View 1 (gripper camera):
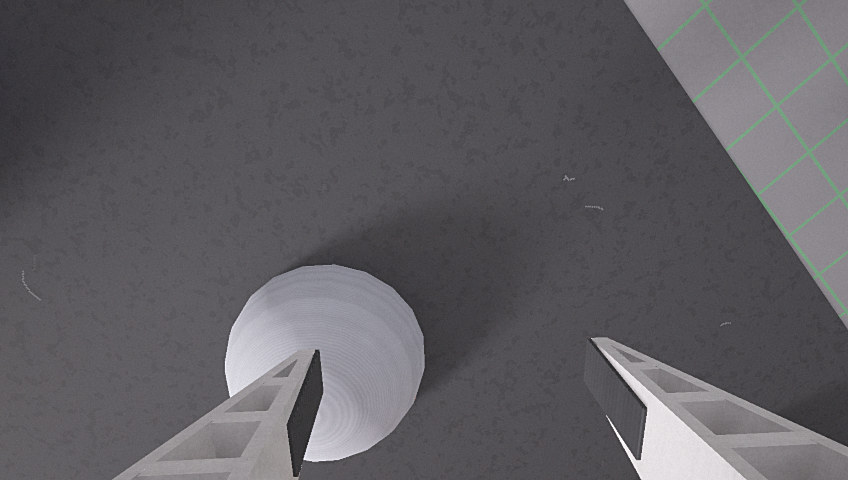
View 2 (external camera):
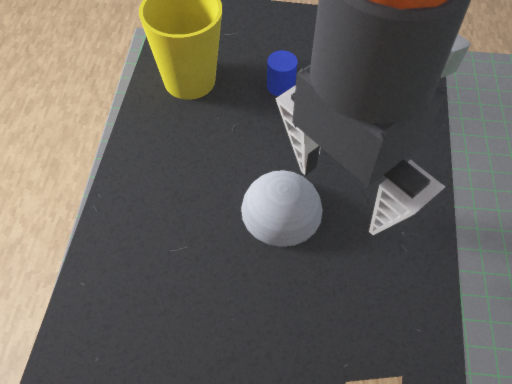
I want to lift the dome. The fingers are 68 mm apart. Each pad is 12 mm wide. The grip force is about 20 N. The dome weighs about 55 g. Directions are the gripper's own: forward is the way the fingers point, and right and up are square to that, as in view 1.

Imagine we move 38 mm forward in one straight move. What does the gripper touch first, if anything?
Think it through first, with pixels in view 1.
Path of the gripper's tip: [454, 365] to [443, 304]
Height above the table: 47 mm to 9 mm
After 16 mm, a finger hits the dome at [315, 359].
Answer: The dome

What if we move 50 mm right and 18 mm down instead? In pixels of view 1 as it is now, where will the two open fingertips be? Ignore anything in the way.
[514, 420] and [761, 409]

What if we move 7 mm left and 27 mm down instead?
[306, 458] and [554, 447]

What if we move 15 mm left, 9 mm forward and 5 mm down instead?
[274, 371] and [519, 361]
